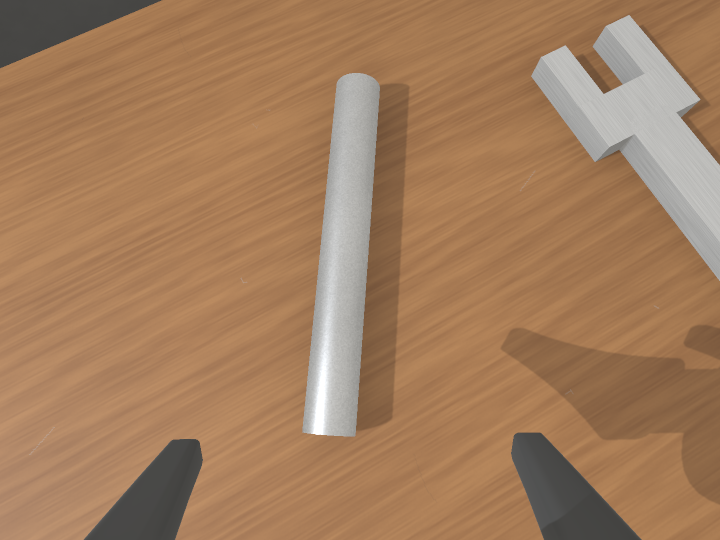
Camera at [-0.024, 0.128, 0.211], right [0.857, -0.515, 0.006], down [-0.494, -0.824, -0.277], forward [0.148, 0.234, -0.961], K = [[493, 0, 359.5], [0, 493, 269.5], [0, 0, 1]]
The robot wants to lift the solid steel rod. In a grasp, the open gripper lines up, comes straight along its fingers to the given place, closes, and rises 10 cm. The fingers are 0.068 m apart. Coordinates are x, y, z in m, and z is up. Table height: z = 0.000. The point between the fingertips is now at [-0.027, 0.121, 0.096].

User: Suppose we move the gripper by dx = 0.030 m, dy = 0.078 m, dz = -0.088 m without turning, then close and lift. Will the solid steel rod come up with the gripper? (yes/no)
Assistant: yes
